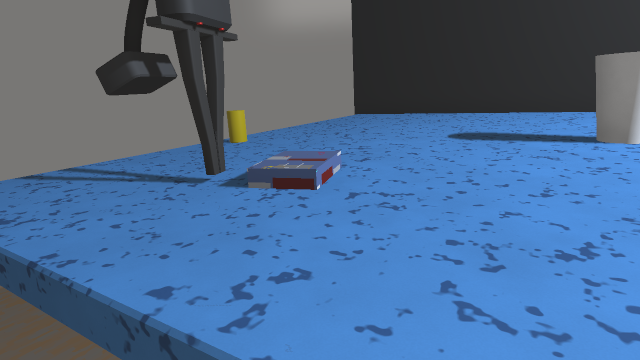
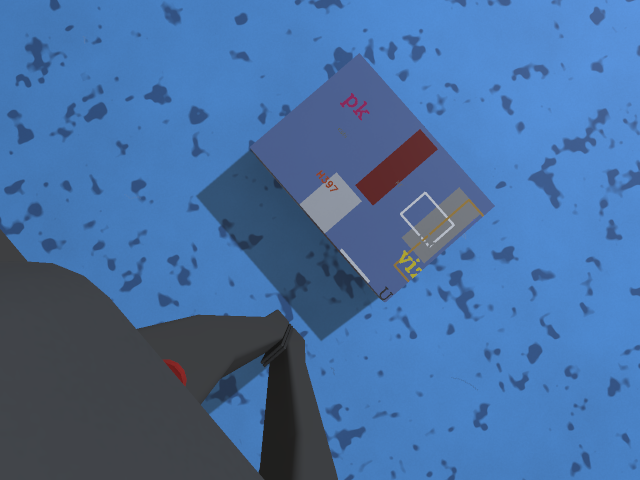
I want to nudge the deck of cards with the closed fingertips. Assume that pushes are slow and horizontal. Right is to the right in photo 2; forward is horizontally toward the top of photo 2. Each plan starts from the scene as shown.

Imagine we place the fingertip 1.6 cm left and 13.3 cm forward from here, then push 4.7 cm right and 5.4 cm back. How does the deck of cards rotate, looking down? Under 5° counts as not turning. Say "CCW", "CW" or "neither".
neither

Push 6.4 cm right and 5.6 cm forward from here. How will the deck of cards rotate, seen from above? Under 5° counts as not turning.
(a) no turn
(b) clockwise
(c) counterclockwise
c

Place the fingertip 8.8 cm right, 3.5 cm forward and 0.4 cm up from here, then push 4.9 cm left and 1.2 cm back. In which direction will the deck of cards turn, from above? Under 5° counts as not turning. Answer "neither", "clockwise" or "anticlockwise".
clockwise
